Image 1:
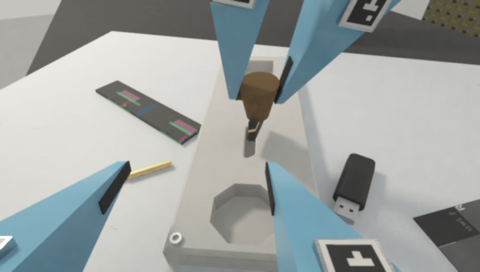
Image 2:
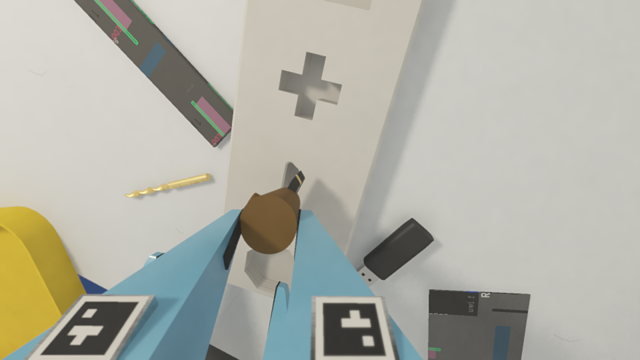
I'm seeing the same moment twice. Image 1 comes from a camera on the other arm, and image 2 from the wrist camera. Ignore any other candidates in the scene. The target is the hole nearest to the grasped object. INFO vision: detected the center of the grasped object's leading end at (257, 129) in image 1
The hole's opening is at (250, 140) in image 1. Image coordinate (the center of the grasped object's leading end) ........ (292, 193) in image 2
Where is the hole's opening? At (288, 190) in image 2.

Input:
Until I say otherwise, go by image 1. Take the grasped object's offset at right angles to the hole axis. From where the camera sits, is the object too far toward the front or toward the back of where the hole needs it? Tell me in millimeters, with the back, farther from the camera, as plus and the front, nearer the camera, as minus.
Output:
+3 mm
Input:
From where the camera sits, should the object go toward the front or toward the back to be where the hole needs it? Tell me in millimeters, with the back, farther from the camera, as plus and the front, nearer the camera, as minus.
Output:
-3 mm
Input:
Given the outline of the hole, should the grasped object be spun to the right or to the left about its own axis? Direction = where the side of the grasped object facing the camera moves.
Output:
Right
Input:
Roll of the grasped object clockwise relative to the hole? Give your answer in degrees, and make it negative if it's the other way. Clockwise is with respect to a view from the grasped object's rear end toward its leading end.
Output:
+14.7
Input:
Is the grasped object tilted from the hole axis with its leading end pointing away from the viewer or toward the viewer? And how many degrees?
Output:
0.0 deg
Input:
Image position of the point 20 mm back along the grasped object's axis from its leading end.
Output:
(258, 104)
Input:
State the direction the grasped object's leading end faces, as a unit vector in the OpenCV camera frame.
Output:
[0.01, 0.76, 0.66]
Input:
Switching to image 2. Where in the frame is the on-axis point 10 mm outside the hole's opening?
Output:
(282, 197)
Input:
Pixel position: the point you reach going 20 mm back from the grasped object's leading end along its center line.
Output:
(280, 209)
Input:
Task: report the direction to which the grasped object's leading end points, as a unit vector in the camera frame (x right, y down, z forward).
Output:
[0.20, -0.32, 0.93]
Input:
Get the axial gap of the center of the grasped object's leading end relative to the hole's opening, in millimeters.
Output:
8 mm
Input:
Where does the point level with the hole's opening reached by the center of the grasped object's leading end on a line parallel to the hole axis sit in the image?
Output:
(297, 188)
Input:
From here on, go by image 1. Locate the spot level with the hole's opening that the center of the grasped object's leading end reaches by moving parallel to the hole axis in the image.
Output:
(256, 138)
